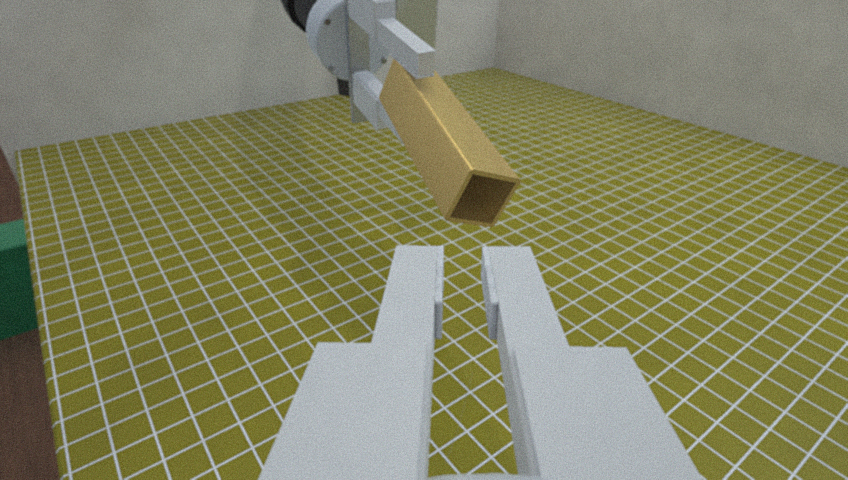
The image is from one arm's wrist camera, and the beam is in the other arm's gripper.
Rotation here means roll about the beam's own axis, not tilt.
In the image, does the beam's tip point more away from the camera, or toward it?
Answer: toward

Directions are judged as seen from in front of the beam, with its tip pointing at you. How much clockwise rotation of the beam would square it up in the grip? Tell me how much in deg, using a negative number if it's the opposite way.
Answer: -21
